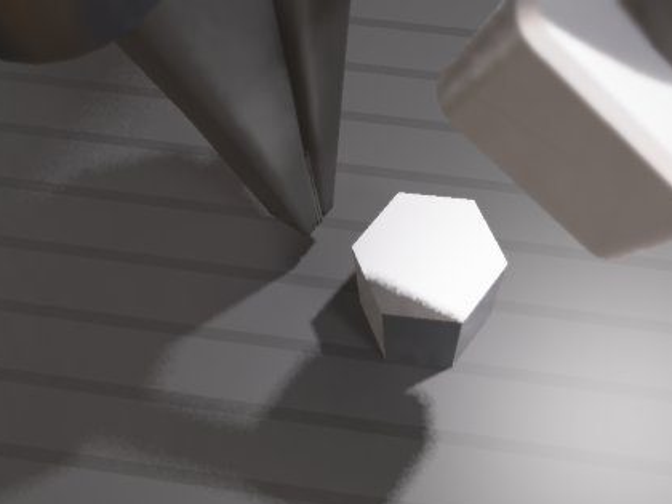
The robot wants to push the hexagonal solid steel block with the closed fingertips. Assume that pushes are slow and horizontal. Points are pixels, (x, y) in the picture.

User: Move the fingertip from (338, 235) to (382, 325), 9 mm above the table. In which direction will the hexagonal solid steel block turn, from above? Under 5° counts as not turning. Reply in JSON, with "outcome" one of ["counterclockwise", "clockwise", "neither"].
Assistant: {"outcome": "counterclockwise"}

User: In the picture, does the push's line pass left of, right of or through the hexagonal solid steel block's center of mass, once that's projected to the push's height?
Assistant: Left of it

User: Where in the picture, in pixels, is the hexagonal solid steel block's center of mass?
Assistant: (426, 284)
